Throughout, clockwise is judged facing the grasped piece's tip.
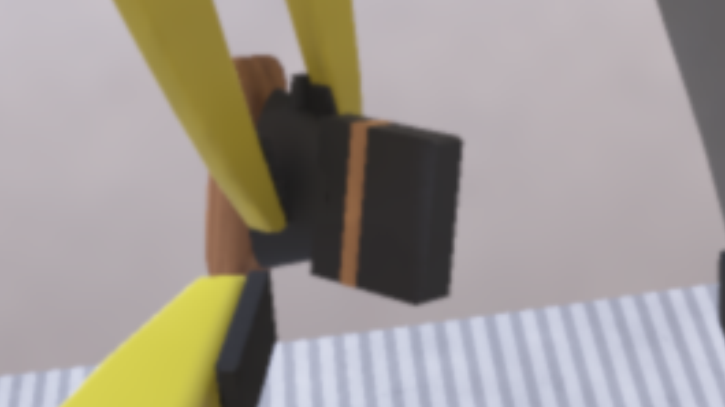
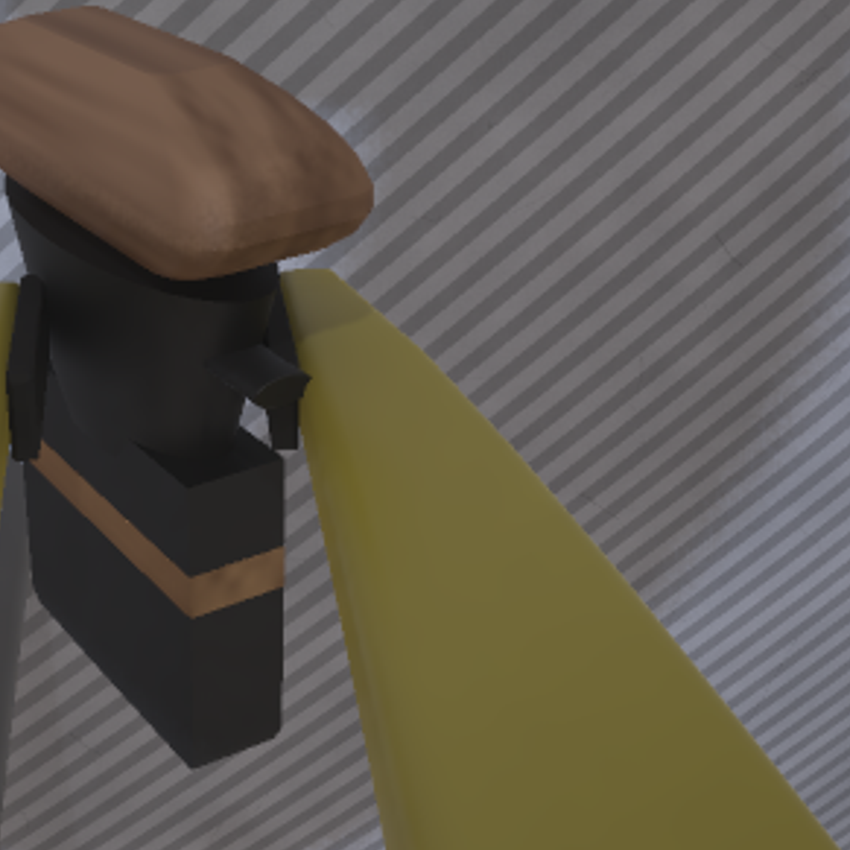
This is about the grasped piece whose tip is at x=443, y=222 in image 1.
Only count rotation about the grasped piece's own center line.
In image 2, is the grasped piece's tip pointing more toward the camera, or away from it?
Away
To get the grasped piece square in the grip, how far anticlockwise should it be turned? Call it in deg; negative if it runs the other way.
+28
